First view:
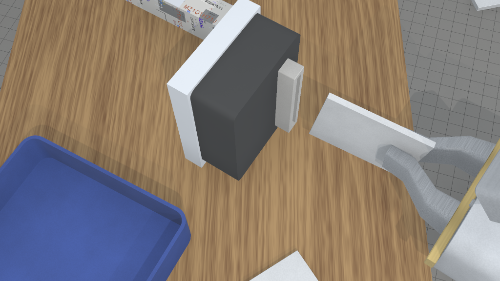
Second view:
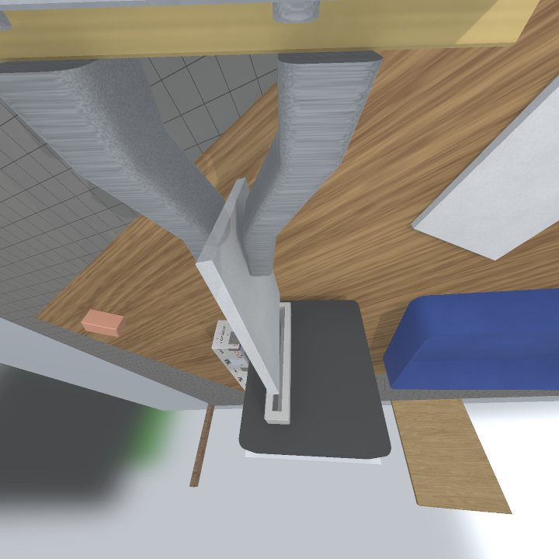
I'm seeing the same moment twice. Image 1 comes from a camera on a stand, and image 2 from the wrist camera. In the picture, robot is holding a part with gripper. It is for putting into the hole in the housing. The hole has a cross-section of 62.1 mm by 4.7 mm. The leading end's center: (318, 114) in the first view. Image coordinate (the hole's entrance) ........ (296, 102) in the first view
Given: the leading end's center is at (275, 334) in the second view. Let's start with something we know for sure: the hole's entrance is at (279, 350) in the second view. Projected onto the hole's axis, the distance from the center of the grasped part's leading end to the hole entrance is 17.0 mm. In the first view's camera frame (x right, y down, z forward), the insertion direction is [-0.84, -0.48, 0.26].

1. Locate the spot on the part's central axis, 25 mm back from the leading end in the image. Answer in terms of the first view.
(352, 130)
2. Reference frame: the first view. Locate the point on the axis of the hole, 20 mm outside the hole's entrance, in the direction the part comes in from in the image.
(321, 116)
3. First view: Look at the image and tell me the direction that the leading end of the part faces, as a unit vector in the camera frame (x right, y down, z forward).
[-0.90, -0.43, 0.08]
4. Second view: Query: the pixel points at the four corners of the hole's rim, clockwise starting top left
(278, 306), (285, 306), (281, 411), (272, 411)
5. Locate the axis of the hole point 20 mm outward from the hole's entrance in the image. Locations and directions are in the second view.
(276, 334)
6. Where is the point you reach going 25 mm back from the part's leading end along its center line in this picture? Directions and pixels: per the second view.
(264, 302)
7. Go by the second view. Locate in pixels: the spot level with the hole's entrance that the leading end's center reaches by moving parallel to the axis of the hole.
(278, 347)
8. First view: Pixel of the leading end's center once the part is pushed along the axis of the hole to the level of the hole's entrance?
(296, 102)
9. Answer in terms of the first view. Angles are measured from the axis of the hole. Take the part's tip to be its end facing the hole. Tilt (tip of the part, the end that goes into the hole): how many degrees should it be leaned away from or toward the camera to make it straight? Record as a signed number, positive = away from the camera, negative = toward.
11°
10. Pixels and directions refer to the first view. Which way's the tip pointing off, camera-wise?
Toward the camera.
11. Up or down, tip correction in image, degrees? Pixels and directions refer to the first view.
Up 3°
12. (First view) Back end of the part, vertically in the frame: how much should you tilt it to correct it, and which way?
3°, down
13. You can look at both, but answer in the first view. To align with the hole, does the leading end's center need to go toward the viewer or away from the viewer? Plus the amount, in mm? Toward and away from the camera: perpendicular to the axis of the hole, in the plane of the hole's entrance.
1.9 mm toward
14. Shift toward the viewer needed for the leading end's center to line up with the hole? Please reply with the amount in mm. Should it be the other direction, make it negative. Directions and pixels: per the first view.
1.9
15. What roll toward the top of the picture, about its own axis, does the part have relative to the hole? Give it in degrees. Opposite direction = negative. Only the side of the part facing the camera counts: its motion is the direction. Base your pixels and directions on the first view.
-4
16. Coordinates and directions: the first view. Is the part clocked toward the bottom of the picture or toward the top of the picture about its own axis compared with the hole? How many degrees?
4° down
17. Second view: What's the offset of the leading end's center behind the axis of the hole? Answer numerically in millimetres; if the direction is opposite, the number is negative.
1.9
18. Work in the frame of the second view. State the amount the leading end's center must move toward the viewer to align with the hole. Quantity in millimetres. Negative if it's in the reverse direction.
1.9
